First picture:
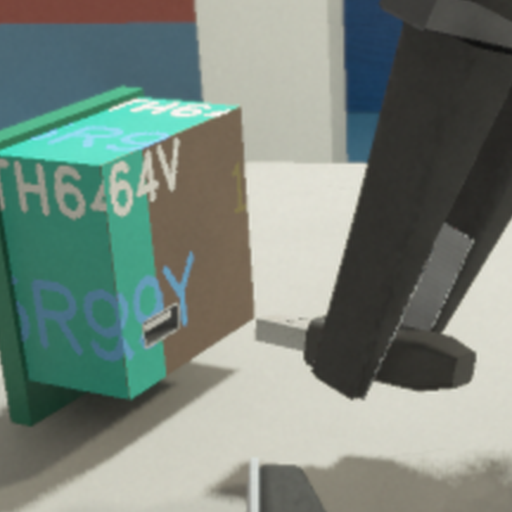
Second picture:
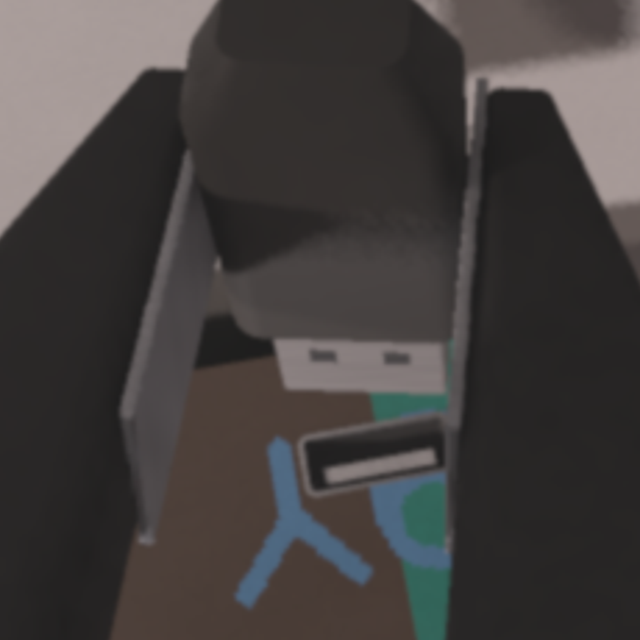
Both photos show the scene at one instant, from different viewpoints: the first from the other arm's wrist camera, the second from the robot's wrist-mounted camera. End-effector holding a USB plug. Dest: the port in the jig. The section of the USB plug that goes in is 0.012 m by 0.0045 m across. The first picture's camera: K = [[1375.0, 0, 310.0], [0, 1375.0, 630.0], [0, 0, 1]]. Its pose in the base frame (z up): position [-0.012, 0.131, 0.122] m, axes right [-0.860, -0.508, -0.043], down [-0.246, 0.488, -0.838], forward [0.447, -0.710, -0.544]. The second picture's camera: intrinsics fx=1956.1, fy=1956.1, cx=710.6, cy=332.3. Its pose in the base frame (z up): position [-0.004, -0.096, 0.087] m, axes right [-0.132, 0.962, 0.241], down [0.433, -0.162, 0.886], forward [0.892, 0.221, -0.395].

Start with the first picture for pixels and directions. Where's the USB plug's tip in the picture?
(269, 326)
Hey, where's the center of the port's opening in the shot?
(161, 325)
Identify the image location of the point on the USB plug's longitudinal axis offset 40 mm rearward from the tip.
(455, 368)
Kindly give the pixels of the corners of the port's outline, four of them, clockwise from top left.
(143, 323), (177, 303), (179, 326), (146, 347)
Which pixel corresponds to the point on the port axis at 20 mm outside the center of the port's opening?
(244, 338)
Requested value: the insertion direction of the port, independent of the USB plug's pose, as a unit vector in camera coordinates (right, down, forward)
[-0.88, -0.23, 0.42]
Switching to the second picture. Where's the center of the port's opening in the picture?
(378, 453)
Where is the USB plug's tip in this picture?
(368, 366)
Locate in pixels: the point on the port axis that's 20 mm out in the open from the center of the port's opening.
(364, 359)
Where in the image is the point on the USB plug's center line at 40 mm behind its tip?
(317, 42)
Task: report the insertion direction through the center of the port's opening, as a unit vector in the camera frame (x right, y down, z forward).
[-0.10, 0.43, 0.90]
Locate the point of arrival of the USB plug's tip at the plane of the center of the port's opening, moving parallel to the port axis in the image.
(385, 490)
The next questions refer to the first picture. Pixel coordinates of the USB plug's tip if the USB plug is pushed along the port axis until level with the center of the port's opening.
(159, 309)
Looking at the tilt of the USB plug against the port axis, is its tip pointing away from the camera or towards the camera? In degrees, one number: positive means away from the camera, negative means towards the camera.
-2
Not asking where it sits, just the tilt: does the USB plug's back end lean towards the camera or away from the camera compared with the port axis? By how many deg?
away, 2°
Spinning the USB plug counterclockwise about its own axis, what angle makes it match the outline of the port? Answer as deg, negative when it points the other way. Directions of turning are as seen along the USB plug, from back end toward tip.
14
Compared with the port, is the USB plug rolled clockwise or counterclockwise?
clockwise
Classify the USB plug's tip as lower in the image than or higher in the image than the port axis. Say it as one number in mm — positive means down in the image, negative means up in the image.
-3.2
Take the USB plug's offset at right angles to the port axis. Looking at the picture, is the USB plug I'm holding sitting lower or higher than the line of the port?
higher
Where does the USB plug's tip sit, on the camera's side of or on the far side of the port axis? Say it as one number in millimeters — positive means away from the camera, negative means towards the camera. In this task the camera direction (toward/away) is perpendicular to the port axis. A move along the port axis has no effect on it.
-1.5
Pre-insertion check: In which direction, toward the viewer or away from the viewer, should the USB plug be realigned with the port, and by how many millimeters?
Away from the viewer, 1.5 mm
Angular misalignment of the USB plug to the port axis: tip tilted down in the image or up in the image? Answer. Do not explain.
up
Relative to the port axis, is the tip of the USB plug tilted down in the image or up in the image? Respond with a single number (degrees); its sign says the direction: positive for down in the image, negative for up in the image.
-3
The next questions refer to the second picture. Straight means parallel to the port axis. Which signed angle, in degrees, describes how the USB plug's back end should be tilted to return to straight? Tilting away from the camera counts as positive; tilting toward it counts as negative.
-4°
